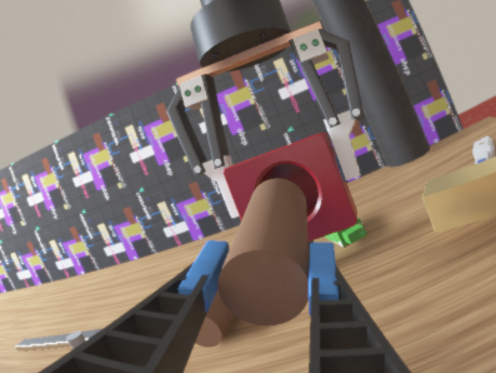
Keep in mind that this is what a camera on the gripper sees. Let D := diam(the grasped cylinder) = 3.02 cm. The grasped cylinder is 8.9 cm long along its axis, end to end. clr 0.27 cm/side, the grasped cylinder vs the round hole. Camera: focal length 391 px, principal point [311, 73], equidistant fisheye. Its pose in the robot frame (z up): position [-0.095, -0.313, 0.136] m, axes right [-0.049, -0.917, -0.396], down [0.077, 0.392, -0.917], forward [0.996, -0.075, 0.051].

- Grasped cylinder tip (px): [278, 205]
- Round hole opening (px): [287, 194]
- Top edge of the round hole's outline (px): [287, 164]
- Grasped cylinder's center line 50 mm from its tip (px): [271, 243]
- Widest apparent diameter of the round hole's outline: 62 px
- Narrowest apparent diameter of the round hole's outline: 59 px
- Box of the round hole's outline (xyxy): [257, 164, 318, 224]
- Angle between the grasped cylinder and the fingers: 3°
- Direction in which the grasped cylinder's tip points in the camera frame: [-0.02, 0.00, 1.00]

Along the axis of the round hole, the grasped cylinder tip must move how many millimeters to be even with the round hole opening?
Unclear from nearly end-on: roughly 5 to 29 mm. A look from the side would settle it.
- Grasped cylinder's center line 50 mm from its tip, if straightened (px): [255, 228]
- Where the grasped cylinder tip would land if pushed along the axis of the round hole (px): [283, 199]

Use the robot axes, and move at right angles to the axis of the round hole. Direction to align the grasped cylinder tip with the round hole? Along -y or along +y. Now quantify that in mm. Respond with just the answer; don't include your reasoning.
-y, 3.3 mm

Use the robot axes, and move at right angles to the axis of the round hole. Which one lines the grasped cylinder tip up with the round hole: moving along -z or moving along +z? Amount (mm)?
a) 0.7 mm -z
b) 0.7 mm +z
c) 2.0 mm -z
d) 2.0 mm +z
d

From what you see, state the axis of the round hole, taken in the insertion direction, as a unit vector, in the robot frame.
[0.99, -0.13, -0.11]

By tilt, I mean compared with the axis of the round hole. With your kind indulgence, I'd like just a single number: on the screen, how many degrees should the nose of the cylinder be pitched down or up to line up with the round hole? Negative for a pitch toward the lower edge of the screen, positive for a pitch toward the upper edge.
-7°

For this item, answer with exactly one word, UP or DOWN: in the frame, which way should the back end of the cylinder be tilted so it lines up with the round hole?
UP

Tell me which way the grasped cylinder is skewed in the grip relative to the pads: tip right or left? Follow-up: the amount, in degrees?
Left, 2°

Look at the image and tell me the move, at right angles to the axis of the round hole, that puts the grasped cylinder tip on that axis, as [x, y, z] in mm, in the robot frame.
[-0.2, -3.3, 2.0]

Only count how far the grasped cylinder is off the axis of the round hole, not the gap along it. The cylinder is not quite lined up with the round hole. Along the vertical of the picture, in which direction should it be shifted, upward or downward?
Upward

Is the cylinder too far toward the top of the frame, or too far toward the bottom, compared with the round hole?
Too far toward the bottom

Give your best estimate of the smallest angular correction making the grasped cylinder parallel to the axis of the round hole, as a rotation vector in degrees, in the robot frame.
[1, 9, -4]
